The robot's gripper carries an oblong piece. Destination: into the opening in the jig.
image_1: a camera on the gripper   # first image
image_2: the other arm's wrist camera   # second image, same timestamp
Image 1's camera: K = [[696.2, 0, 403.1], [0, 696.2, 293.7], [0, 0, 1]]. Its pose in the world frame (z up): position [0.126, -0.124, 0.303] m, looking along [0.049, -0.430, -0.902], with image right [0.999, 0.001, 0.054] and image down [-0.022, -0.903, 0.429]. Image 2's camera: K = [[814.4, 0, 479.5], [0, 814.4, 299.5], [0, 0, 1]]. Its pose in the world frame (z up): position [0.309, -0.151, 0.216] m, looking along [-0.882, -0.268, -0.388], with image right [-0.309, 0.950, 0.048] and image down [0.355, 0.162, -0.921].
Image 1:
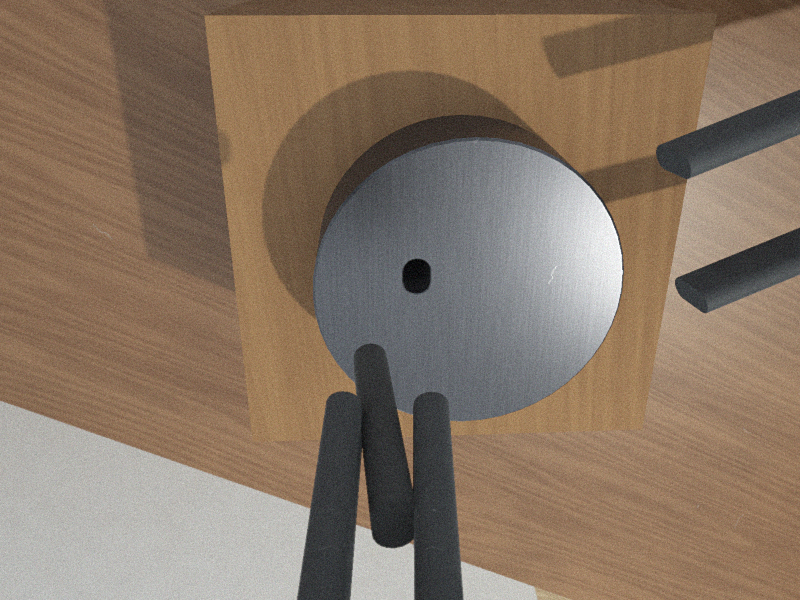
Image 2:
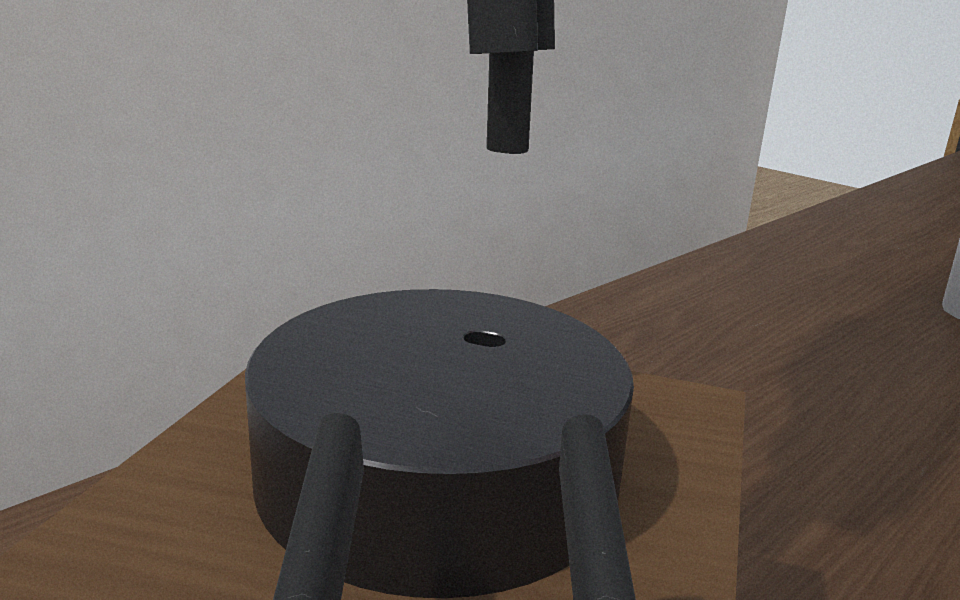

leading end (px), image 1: (370, 363)
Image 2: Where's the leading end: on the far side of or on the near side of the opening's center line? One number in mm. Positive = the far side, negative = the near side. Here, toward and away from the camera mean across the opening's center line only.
12.9
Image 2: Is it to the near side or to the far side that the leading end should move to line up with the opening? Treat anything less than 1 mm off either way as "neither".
near side
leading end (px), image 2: (507, 149)
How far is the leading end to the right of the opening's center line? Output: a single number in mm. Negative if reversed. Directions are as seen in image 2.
2.8
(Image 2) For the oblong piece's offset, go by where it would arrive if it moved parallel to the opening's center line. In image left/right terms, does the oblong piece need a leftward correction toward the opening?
Yes
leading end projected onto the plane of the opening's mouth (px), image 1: (368, 280)
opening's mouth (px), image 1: (416, 276)
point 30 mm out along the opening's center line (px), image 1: (425, 329)
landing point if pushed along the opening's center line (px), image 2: (497, 317)
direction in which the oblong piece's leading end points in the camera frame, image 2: [-0.03, 0.89, 0.45]
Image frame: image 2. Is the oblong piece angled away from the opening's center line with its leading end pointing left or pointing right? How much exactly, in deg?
right, 1.1°
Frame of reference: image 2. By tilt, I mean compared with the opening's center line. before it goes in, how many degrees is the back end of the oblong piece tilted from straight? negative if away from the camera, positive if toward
+3.8°
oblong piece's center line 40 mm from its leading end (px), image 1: (389, 490)
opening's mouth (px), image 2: (484, 338)
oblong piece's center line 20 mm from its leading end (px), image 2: (511, 61)
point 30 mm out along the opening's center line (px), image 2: (491, 219)
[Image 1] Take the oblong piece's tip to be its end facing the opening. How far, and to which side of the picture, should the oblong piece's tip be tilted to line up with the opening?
3.9° to the right
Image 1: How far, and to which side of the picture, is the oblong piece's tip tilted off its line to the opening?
3.9° to the left
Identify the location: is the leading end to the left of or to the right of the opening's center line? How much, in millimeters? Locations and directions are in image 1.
left, 13.2 mm
